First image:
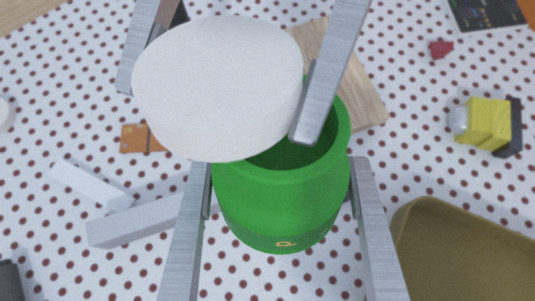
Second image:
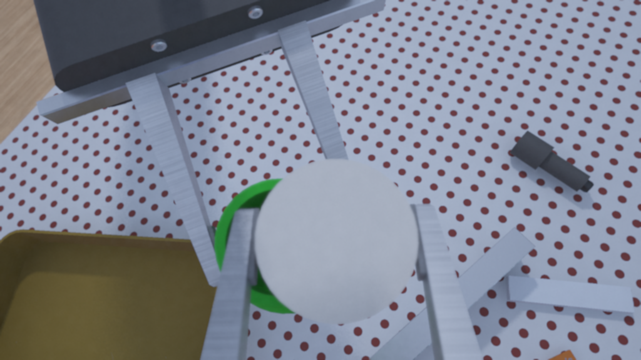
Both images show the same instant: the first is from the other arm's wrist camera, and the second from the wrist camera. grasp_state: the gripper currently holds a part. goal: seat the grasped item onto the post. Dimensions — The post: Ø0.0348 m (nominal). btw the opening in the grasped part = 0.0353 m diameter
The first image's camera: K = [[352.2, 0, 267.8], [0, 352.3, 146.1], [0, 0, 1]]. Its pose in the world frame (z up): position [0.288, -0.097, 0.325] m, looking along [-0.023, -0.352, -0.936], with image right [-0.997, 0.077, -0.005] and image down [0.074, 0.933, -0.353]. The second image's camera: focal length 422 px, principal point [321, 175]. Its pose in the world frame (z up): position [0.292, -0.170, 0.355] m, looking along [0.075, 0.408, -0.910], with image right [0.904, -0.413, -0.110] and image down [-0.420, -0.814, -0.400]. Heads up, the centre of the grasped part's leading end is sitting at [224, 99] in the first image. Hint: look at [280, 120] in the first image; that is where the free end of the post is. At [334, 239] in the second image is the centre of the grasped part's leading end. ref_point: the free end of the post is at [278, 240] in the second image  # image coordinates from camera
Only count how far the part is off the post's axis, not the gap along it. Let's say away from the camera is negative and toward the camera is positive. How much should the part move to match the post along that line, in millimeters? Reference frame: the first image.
+7 mm
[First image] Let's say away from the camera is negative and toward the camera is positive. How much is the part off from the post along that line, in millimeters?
-7 mm
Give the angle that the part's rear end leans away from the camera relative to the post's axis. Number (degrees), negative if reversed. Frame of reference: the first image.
+4
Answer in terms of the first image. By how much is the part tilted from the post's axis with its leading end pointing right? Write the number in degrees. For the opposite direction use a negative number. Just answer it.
+1
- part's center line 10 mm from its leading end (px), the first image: [218, 68]
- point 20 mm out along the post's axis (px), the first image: [281, 60]
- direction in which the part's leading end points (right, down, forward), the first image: [0.05, 0.59, 0.80]
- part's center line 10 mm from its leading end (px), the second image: [336, 238]
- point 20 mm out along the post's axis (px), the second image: [267, 234]
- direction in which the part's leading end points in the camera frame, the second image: [-0.03, 0.17, 0.98]
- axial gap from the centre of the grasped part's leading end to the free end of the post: 2 mm
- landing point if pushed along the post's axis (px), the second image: [334, 240]
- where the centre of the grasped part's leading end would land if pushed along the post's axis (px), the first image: [225, 104]
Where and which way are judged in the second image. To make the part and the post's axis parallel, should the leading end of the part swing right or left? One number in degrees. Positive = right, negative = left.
+3
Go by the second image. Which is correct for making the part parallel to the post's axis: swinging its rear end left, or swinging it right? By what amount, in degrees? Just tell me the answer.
left, 3°
